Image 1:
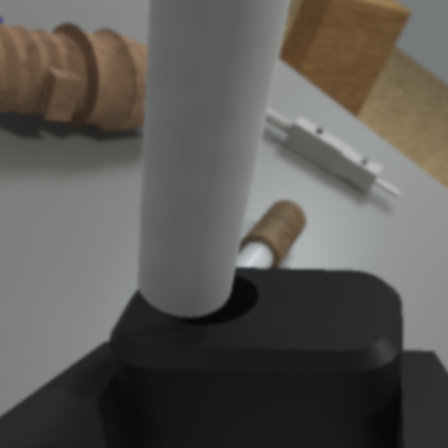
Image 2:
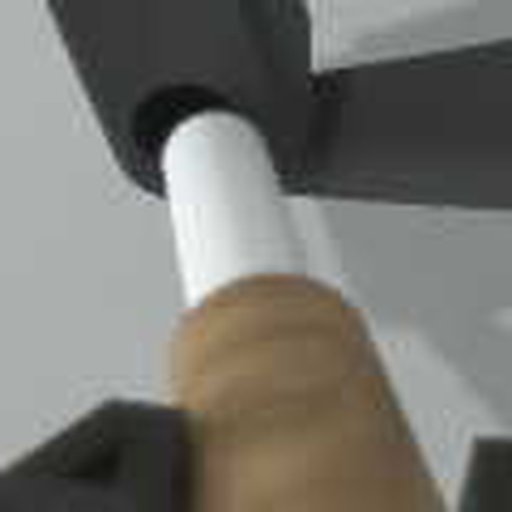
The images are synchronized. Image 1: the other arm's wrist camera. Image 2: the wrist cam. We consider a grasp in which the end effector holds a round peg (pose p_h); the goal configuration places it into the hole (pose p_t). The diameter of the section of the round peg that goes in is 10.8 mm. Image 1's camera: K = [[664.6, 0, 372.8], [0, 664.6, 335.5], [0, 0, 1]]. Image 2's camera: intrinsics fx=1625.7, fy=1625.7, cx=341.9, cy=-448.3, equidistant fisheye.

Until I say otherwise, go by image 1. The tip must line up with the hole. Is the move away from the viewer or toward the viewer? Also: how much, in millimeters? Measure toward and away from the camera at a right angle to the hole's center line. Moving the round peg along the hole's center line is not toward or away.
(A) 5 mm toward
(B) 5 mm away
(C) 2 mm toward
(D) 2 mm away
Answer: D
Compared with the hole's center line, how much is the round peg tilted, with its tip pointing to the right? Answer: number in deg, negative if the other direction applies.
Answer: -11
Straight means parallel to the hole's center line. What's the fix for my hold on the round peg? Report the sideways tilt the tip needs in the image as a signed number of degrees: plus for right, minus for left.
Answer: 11°
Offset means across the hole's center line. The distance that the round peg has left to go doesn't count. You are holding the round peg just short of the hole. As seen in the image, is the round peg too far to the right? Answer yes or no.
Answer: No
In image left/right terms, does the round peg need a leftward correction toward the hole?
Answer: No
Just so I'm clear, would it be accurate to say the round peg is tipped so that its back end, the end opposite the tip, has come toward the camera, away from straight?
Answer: Yes
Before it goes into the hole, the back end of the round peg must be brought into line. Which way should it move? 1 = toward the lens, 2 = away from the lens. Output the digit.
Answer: 2
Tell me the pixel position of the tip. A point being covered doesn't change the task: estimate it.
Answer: (184, 287)
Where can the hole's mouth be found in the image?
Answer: (210, 297)
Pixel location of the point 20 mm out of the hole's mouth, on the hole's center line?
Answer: (187, 143)
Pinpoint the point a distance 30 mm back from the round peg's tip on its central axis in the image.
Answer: (212, 62)
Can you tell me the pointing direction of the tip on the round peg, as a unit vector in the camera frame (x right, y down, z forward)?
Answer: [-0.29, 0.60, 0.74]
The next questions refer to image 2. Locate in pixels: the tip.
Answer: (215, 157)
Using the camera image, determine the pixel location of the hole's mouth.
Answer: (187, 128)
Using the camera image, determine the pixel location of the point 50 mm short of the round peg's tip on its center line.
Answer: (270, 360)
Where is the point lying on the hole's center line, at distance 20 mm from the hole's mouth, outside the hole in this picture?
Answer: (172, 252)
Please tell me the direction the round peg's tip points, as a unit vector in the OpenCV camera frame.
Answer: [-0.16, 0.04, 0.99]
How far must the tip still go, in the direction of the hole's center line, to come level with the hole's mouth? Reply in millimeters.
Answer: 3 mm
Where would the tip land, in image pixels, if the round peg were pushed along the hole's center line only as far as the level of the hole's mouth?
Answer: (216, 139)
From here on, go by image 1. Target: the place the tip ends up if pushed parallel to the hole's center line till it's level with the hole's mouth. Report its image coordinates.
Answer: (188, 308)
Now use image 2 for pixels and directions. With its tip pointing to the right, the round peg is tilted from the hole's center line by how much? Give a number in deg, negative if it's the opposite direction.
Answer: -6
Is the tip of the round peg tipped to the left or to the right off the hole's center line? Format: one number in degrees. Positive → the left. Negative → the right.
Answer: 6
